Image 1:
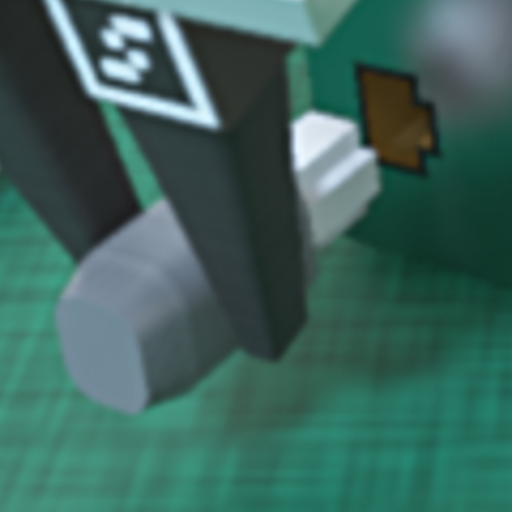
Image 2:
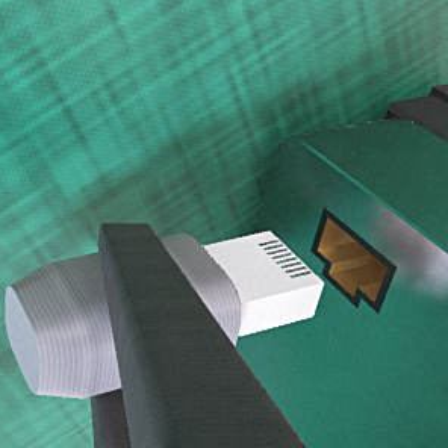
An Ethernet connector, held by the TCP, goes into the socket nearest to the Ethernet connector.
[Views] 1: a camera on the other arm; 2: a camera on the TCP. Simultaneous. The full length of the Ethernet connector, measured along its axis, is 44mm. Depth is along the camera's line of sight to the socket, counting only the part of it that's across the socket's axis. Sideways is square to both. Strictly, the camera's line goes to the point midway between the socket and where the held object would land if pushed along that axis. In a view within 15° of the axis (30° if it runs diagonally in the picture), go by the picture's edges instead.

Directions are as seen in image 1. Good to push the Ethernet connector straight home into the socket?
Yes. It's lined up and straight, so guide it straight in.
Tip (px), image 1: (339, 160)
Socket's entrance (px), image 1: (390, 119)
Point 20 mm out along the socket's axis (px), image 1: (294, 197)
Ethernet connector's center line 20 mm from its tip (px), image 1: (238, 243)
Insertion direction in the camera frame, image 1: [0.61, -0.38, 0.69]
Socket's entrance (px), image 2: (350, 258)
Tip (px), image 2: (292, 271)
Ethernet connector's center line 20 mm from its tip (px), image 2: (175, 300)
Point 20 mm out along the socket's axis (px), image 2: (239, 285)
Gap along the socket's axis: 11 mm
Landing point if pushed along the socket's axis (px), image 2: (350, 257)
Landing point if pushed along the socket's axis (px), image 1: (390, 119)
